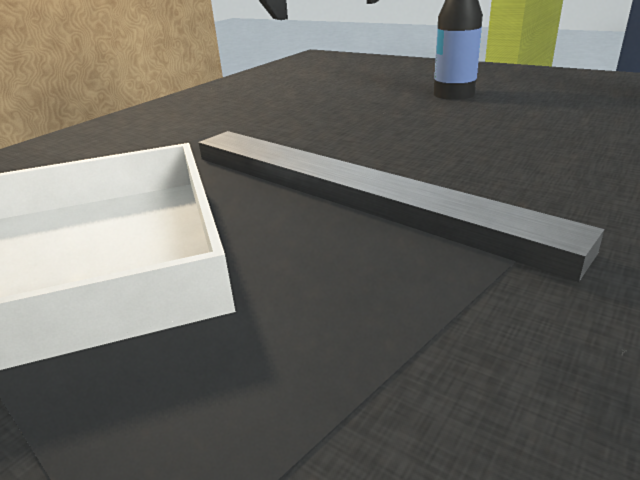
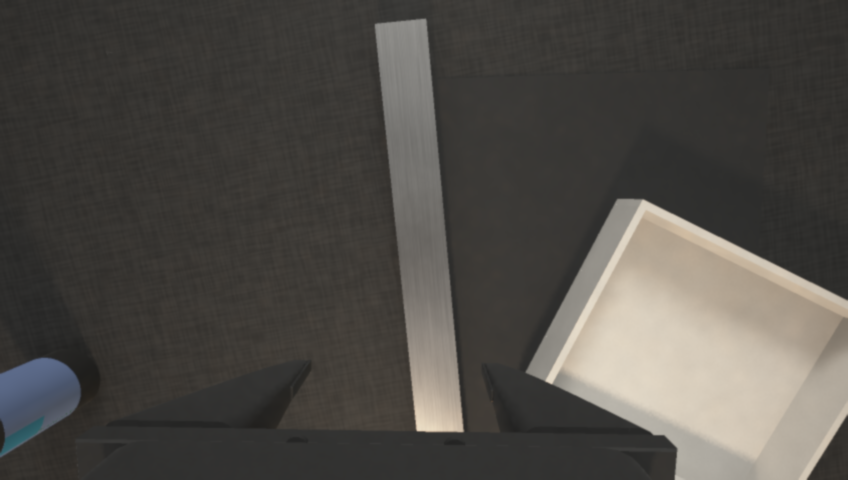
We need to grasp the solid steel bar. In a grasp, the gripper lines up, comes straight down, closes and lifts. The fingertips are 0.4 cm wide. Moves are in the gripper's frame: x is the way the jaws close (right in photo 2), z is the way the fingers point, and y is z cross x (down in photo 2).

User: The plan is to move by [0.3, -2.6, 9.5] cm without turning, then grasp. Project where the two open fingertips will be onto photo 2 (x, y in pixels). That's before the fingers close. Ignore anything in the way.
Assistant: [360, 257] and [466, 259]

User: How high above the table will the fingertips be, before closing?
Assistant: 0.5 cm

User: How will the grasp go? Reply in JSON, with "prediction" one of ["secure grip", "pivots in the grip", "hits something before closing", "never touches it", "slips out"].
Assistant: {"prediction": "secure grip"}

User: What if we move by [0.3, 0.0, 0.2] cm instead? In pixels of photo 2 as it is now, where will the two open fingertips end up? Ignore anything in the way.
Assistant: [321, 363] and [489, 365]

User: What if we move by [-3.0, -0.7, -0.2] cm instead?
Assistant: [228, 347] and [400, 350]

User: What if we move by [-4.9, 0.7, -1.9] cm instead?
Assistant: [145, 408] and [337, 411]

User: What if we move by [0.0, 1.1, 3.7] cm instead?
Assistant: [334, 355] and [469, 357]

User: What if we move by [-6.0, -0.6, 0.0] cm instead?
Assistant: [148, 346] and [318, 348]

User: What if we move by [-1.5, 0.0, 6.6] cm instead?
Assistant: [317, 313] and [436, 314]

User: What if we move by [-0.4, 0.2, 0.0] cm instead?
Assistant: [300, 370] and [470, 372]
